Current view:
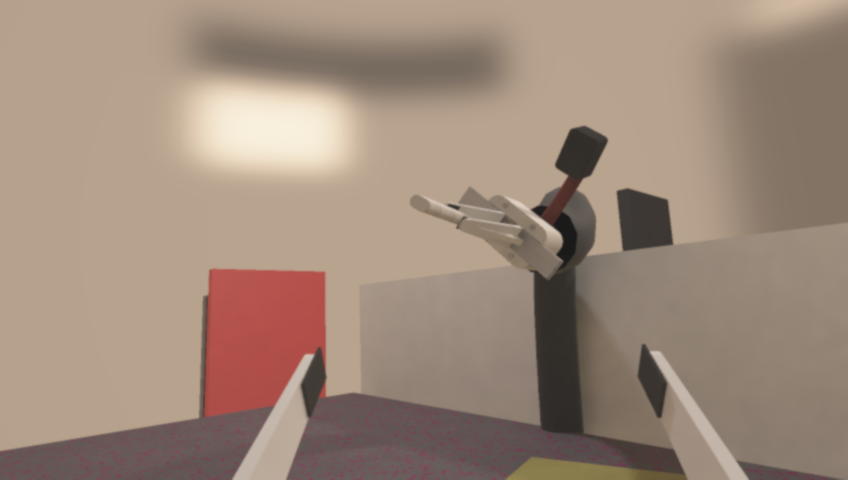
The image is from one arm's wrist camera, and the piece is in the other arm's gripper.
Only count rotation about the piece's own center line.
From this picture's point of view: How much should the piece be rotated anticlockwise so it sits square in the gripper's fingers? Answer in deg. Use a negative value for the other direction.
-11
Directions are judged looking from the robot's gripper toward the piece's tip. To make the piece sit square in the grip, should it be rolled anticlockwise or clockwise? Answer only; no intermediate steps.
Anticlockwise
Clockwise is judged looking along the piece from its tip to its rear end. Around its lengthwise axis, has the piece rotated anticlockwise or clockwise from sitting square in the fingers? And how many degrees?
Anticlockwise, 11°
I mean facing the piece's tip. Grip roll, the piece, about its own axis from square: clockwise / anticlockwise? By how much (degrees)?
Anticlockwise, 11°
